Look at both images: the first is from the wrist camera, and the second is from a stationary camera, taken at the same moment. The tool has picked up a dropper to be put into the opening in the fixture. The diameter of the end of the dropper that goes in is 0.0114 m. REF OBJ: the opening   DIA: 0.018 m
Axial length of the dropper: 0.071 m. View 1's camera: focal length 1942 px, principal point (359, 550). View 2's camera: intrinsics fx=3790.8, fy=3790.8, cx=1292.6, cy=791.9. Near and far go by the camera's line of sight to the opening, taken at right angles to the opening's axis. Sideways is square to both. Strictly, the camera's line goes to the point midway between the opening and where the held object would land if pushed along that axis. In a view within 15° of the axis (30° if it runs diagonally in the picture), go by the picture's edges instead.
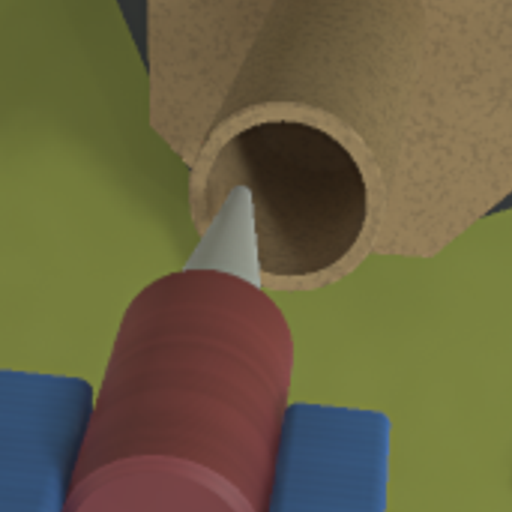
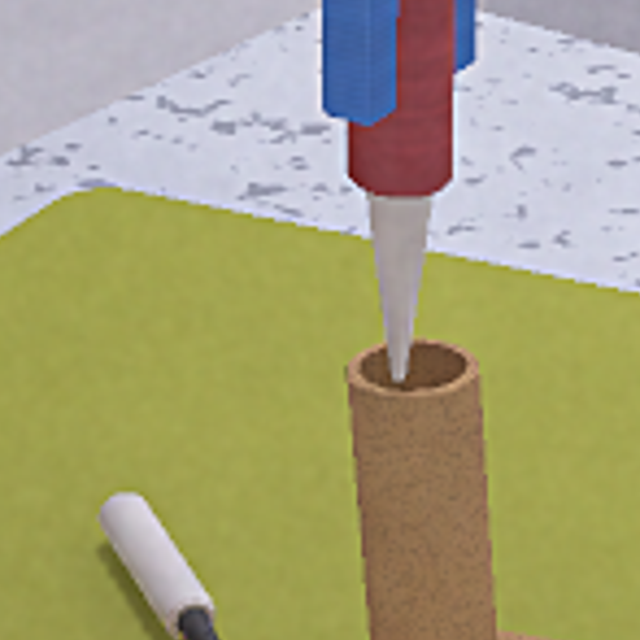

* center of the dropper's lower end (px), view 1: (241, 195)
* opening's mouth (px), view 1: (286, 199)
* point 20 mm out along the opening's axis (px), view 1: (260, 268)
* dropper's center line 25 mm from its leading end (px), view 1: (217, 296)
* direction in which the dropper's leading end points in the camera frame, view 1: [0.04, -0.55, 0.83]
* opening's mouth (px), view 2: (412, 366)
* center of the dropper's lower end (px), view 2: (398, 377)
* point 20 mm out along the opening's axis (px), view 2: (404, 258)
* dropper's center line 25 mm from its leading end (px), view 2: (399, 239)
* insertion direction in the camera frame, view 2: [-0.06, 0.84, 0.55]
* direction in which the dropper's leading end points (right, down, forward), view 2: [-0.13, 0.85, 0.51]
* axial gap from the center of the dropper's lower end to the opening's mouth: 0.2 mm
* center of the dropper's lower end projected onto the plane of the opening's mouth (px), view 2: (398, 378)
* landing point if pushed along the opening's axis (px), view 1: (241, 194)
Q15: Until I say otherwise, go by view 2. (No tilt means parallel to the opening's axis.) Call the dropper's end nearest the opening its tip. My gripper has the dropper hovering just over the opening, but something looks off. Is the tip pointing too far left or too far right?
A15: Too far left.
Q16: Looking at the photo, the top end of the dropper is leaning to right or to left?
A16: right
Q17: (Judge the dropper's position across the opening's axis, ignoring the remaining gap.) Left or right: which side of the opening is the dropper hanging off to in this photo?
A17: left
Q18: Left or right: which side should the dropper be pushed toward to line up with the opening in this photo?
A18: right
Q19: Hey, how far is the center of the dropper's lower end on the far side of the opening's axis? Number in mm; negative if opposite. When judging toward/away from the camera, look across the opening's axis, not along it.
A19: -4.3
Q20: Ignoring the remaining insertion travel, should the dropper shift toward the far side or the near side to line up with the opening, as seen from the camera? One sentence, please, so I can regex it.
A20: It should shift toward the far side.
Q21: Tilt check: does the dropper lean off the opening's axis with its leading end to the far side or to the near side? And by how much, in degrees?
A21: 1° to the near side
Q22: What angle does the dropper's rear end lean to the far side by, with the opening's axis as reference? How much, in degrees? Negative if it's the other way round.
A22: 1
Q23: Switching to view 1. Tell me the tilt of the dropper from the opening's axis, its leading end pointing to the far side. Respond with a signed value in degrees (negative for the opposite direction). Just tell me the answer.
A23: -2
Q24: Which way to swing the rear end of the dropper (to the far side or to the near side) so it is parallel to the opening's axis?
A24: near side
